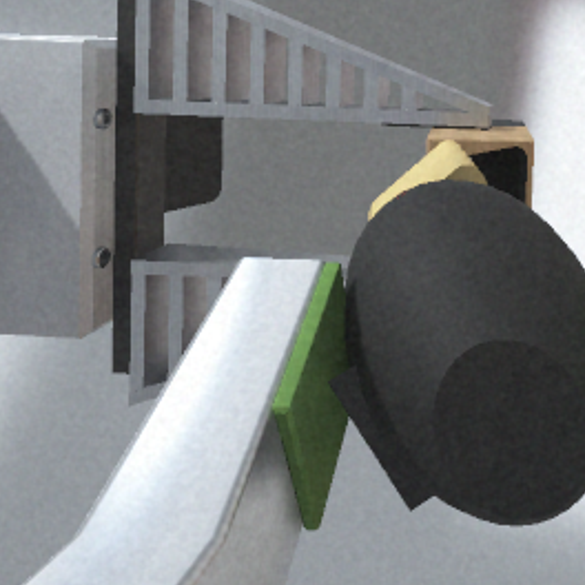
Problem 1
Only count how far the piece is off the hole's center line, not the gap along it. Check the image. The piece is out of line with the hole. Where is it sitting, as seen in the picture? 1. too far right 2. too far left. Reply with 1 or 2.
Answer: 2
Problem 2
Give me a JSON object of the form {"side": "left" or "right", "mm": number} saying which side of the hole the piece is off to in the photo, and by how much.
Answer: {"side": "left", "mm": 6.4}
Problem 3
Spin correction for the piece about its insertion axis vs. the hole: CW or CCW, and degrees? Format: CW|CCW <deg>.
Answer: CW 30
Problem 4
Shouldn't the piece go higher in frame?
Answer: No
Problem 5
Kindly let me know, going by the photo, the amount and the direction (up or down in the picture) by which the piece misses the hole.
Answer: Up, 3.3 mm
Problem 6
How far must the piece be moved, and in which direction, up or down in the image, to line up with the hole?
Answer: 3.3 mm down
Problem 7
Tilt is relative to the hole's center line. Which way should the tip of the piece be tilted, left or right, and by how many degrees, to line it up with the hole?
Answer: Right, 7 degrees
